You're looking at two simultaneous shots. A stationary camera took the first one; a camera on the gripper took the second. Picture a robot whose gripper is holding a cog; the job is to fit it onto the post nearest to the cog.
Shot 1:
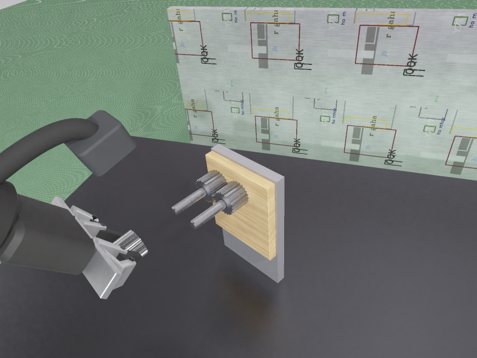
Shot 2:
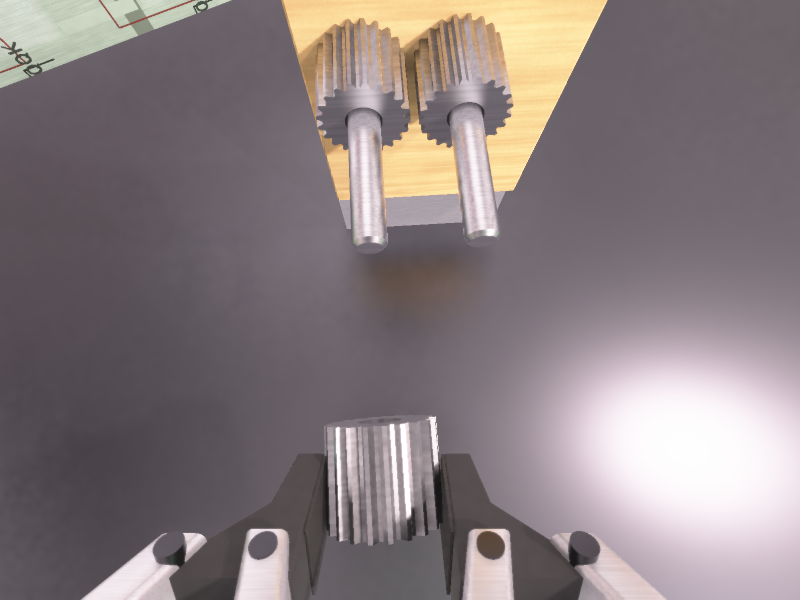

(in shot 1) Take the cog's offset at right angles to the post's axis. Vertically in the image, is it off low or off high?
Low
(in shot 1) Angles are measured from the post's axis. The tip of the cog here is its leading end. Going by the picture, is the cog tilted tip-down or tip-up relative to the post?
tip-up
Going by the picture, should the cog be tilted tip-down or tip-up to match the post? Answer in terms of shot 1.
tip-down
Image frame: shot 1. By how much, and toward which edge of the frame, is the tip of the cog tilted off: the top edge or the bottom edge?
3° toward the top edge
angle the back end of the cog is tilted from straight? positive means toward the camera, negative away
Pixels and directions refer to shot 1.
-3°
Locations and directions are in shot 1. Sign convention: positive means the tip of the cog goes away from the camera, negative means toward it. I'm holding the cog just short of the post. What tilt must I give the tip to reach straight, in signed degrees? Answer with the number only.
3
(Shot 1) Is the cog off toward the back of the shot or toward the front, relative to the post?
Toward the back
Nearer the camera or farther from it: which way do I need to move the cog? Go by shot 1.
Nearer the camera.
